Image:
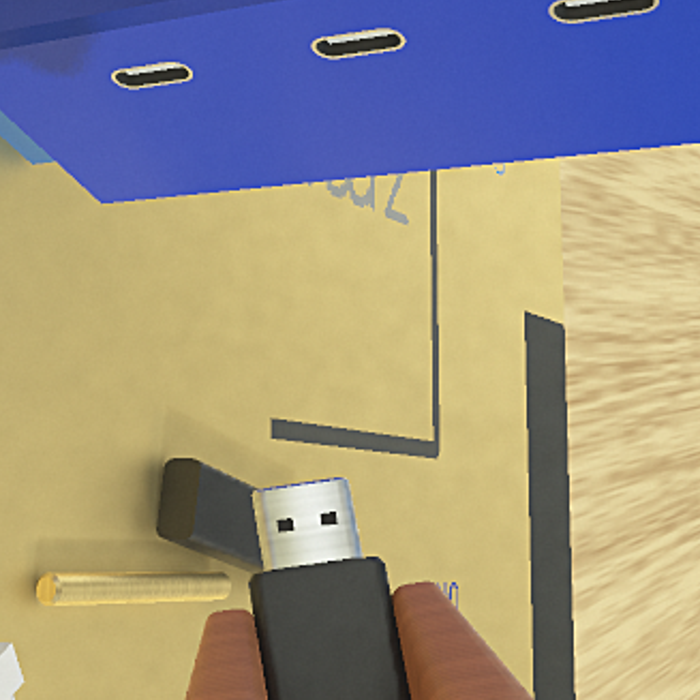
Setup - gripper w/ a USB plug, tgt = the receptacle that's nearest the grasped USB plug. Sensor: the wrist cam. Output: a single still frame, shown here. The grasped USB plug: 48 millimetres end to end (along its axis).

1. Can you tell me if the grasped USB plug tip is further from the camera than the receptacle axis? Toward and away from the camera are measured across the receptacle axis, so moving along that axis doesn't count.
Yes
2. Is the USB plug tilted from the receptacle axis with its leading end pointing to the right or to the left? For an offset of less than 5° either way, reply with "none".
Left
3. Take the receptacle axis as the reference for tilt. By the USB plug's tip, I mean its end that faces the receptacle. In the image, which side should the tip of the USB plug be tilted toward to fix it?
Right
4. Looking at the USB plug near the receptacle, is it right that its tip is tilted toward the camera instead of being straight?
Yes
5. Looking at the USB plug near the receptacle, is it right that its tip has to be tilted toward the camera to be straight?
No
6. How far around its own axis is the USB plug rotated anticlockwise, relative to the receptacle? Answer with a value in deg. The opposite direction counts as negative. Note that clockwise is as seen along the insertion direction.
-27
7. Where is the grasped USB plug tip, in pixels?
(299,484)
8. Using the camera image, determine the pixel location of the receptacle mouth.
(357,43)
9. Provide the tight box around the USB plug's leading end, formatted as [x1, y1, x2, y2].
[252, 476, 347, 492]
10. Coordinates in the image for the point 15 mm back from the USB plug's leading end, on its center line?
(332,666)
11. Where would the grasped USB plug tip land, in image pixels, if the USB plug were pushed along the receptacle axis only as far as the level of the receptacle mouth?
(368,58)
